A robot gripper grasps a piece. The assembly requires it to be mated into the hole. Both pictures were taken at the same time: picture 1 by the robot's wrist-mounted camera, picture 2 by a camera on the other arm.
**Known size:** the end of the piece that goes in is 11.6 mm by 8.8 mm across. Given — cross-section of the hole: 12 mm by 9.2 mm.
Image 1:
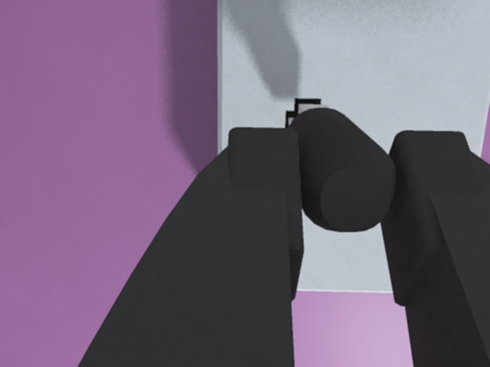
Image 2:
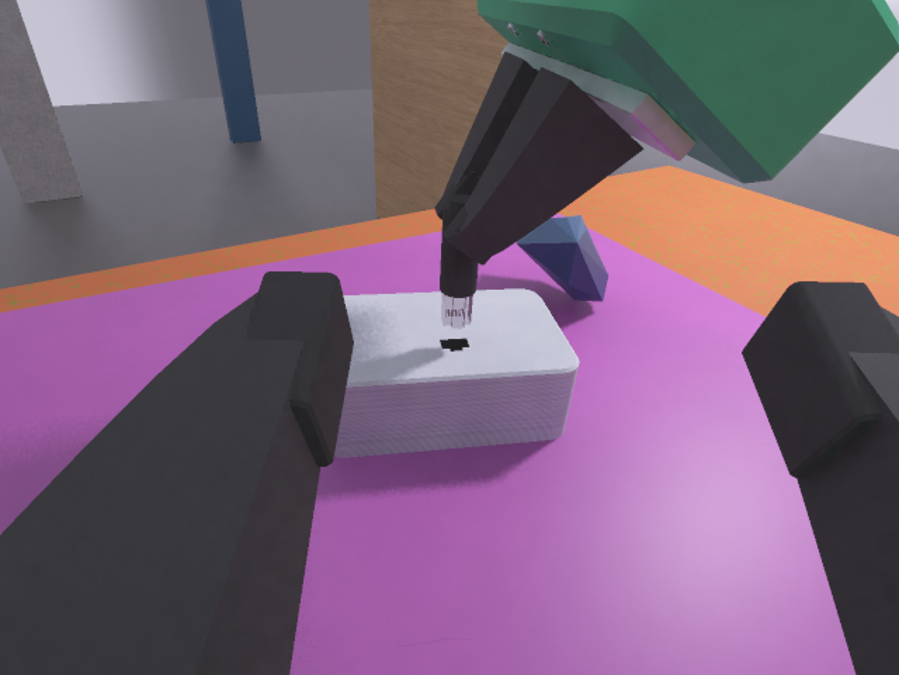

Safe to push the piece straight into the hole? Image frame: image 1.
Yes. It's lined up and straight, so push it straight in.
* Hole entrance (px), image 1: [306, 121]
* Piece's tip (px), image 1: [311, 128]
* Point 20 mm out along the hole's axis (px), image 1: [315, 135]
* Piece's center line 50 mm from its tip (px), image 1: [351, 194]
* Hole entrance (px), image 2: [454, 343]
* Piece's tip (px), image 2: [455, 321]
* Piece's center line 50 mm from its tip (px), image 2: [463, 205]
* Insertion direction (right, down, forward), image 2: [-0.04, 0.83, 0.55]
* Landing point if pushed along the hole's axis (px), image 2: [454, 343]
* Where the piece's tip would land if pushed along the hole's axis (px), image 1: [306, 120]
